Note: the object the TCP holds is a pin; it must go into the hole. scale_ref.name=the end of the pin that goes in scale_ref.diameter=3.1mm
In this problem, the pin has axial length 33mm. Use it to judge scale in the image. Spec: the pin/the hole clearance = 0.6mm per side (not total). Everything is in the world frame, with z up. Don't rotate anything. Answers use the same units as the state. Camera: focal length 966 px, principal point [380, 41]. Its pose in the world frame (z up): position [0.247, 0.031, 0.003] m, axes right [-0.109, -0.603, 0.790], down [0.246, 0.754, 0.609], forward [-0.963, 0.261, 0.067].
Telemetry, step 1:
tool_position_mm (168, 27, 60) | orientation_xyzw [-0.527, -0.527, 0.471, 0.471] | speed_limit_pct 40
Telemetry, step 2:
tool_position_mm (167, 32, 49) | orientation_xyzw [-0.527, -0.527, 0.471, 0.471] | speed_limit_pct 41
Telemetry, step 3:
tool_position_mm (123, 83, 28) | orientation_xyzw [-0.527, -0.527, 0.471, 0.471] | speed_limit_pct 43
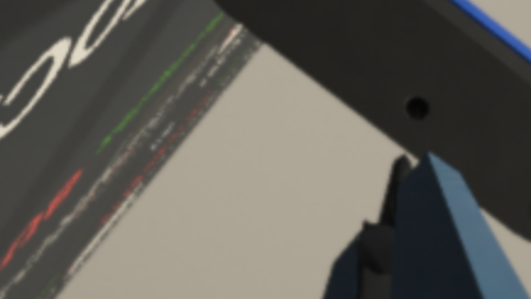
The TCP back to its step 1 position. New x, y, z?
(168, 27, 60)

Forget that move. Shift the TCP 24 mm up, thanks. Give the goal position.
(123, 83, 52)
